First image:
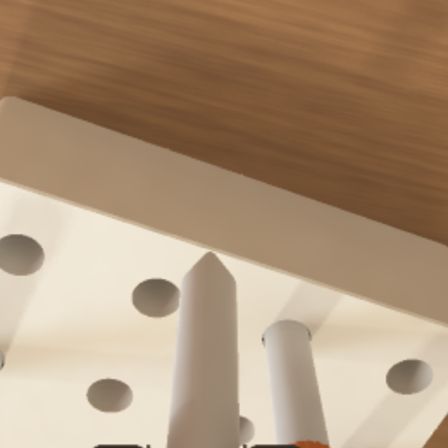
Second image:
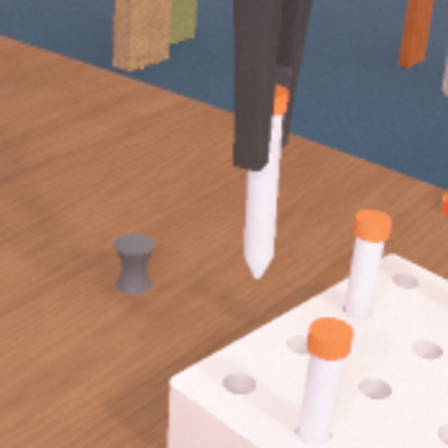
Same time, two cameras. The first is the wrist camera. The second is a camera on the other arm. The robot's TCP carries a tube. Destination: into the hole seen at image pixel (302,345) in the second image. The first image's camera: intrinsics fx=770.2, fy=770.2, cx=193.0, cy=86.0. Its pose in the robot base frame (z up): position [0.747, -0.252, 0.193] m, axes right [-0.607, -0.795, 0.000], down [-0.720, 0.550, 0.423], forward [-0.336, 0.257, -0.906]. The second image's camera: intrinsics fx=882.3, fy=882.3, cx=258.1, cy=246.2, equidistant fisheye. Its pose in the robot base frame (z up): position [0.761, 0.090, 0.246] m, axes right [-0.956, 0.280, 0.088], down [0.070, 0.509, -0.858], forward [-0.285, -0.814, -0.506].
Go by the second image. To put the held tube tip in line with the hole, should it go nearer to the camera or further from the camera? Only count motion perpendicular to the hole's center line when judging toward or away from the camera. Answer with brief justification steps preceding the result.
The second image: tip at (257, 276), hole at (302, 345)
The first image: tip at (209, 257), hole at (156, 298)
Let g be the gap along the axis, d the offset away from the second image's camera, and s the offset to the right in the second image
s ≈ -21.1 mm
In the second image it looks 24.5 mm out along the axis: 0.8 g + 0.59 d + 0.02 s = 24.5
In the first image it looks 11.0 mm across the axis (right is positive): 0.94 d + 0.34 s = 11.0
Solving: g = 16.9 mm, d = 19.3 mm
So: nearer
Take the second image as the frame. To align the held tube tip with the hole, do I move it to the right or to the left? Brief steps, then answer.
Tip at (257, 276), hole at (302, 345)
Gap along the axis ≈ 16.8 mm
Pushed straight in, it lands at (253, 310)
Its miss has a component of 52.6 px to the left
Scale that way ≈ 2.49 px/mm
Offset = 52.6 / 2.49 = 21.1 mm
So: right
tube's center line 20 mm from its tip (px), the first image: (207, 319)
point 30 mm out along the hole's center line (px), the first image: (150, 391)
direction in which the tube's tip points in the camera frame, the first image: [0.04, -0.40, 0.92]
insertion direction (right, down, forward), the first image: [0.00, -0.42, 0.91]
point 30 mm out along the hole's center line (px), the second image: (311, 280)
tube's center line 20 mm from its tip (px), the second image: (259, 233)
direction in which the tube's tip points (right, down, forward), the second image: [-0.05, 0.85, 0.53]
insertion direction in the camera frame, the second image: [-0.09, 0.86, 0.51]
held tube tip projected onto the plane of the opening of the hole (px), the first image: (208, 213)
